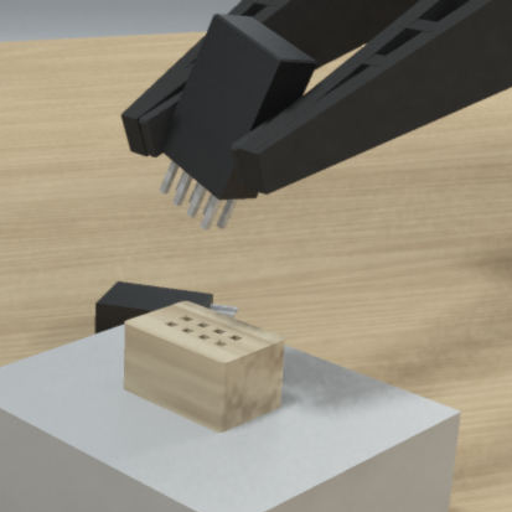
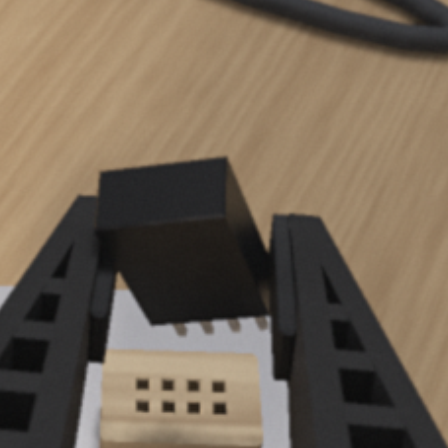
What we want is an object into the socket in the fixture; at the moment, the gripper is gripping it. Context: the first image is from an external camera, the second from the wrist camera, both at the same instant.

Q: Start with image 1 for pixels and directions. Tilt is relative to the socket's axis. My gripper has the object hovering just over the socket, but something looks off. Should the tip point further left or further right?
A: Further right.
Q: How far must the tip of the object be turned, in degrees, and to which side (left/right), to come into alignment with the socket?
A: 19.3 degrees, right
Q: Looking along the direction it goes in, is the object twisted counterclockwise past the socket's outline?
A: No.
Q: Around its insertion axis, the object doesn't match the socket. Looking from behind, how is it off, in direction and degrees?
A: Clockwise by 4.3°
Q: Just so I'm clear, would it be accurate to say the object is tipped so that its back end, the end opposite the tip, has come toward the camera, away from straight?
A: Yes
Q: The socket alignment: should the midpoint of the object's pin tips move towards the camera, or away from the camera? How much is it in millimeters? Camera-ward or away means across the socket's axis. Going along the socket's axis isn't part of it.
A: towards, 3.4 mm
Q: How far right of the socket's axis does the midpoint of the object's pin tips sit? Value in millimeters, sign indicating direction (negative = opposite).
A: -2.6
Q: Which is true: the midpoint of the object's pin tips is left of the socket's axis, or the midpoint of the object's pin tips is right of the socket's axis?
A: left
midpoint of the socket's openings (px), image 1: x=203, y=330
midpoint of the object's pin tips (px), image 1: x=191, y=209
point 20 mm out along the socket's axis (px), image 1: x=208, y=209
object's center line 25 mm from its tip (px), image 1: x=254, y=64
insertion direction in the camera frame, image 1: [0.00, 0.93, 0.36]
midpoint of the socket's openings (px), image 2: x=181, y=396
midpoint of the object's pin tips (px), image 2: x=223, y=317
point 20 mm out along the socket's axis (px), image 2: x=190, y=306
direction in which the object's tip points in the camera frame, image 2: [0.30, 0.59, 0.75]
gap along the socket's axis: 18.9 mm
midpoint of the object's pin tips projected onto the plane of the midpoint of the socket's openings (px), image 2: x=211, y=401
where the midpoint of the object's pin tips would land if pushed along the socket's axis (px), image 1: x=187, y=321
